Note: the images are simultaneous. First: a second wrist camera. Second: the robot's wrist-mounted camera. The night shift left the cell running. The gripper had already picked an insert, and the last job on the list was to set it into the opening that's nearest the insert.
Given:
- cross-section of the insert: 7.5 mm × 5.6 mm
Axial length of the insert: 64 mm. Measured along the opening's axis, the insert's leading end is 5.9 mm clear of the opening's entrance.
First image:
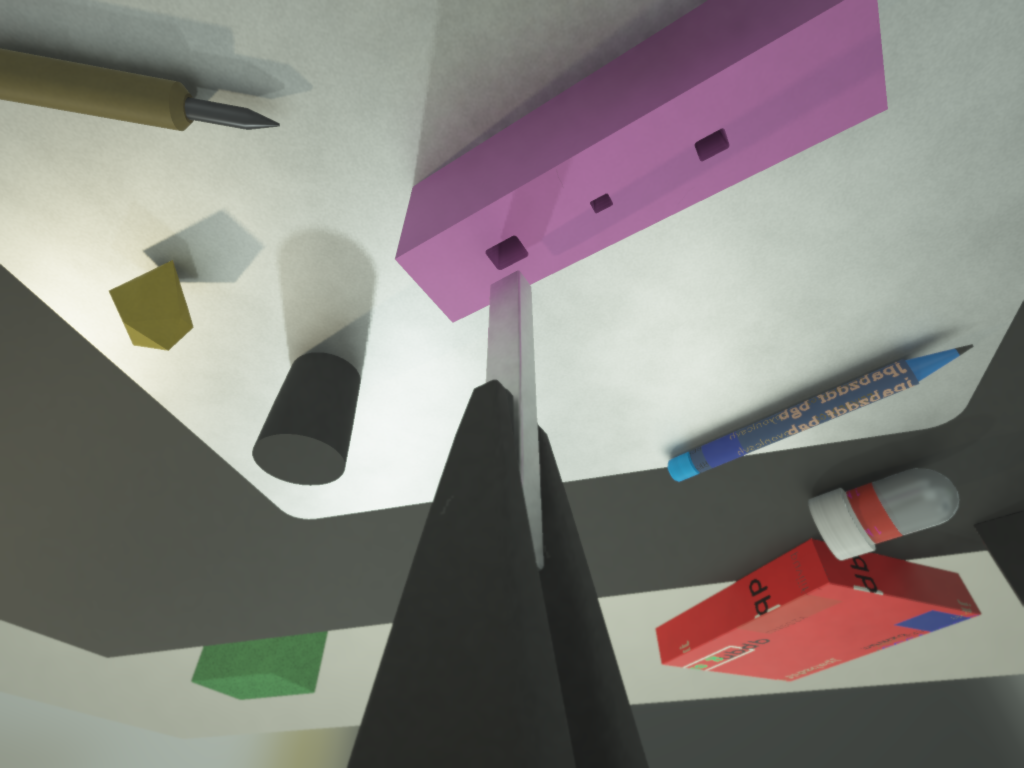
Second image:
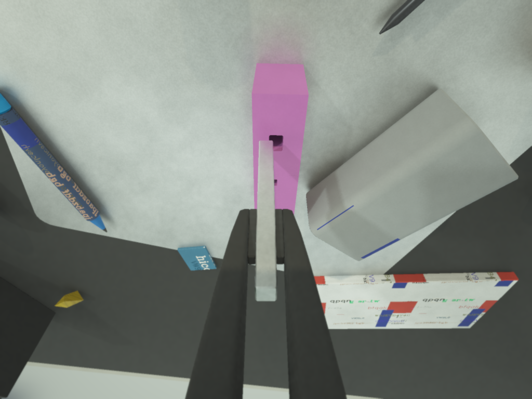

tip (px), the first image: [510, 285]
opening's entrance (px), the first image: [506, 253]

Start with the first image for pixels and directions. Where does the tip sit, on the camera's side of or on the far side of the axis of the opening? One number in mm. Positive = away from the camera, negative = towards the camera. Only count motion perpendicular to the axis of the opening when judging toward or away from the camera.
4

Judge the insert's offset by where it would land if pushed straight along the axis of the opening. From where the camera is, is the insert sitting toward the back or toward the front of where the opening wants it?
back

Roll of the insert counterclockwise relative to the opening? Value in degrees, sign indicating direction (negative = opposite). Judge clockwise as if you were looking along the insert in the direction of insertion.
0.7

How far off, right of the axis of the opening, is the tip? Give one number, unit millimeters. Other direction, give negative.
1

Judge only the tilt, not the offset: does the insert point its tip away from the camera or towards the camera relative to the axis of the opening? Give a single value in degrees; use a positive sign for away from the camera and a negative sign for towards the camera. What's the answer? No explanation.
2.1

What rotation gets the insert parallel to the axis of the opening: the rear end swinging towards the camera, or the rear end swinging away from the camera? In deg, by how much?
2.1 degrees away
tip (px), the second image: [266, 147]
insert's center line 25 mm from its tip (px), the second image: [266, 188]
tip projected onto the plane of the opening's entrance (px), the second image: [266, 140]
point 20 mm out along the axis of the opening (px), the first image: [506, 312]
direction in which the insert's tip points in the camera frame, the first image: [0.00, -0.71, 0.71]
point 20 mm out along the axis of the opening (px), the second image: [275, 172]
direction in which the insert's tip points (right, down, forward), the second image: [0.00, -0.71, 0.71]
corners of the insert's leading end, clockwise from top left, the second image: [259, 139], [272, 139], [272, 155], [259, 155]
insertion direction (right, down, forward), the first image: [0.00, -0.73, 0.68]
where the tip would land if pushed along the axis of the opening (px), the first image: [510, 269]
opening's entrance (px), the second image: [275, 143]

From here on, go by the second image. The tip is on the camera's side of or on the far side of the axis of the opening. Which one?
camera's side
